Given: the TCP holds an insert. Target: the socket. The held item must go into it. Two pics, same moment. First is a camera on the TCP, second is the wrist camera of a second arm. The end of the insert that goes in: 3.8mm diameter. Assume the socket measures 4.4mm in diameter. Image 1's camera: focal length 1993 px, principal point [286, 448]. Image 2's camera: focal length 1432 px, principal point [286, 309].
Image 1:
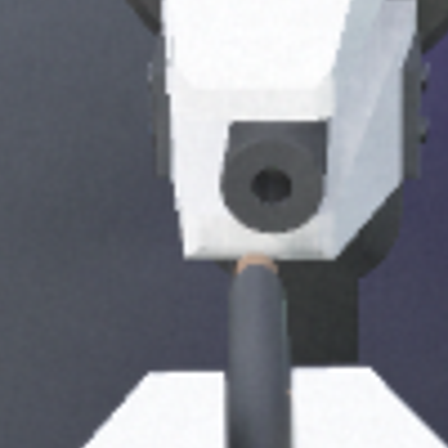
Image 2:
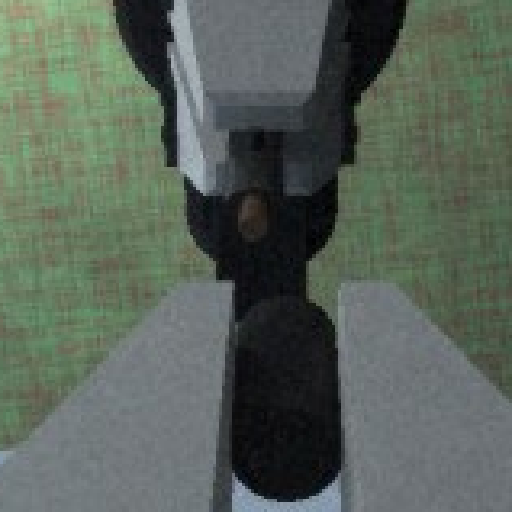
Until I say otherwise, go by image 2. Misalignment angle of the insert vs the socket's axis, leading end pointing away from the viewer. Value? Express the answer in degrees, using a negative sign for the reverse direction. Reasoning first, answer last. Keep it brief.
Leading end at [254, 228]
30 mm back along its center line: [255, 157]
If it were straight, that would be at [257, 143]
The difference has a component of 13.2 px away from the viewer
At about 6.06 px/mm, that's 13.2 / 6.06 = 2.2 mm
Its tail end leans asin(2.2 / 30) = 4° that way, so its leading end points toward the viewer
So: -4
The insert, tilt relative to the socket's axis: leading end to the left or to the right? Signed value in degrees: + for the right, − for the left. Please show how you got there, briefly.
Leading end at [254, 228]
30 mm back along its center line: [255, 157]
If it were straight, that would be at [257, 143]
The difference has a component of 2.5 px to the left
At about 6.52 px/mm, that's 2.5 / 6.52 = 0.4 mm
Its tail end leans asin(0.4 / 30) = 1° that way, so its leading end points to the right
So: +1
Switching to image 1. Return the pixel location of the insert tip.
[255, 269]
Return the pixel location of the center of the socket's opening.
[271, 187]
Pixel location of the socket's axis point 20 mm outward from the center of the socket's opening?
[261, 266]
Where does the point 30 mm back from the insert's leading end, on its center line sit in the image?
[260, 421]
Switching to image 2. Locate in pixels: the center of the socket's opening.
[286, 338]
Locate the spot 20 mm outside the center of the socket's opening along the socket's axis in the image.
[286, 260]
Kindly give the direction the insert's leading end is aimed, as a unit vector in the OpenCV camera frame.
[0.01, 0.42, -0.91]
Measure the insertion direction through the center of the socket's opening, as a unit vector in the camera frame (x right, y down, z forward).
[0.00, 0.48, -0.88]
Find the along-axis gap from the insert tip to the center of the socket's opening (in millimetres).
30.0 mm
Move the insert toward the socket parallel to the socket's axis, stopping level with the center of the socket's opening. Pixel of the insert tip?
[248, 339]
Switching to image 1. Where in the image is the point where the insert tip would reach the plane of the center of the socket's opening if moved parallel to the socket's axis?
[272, 150]
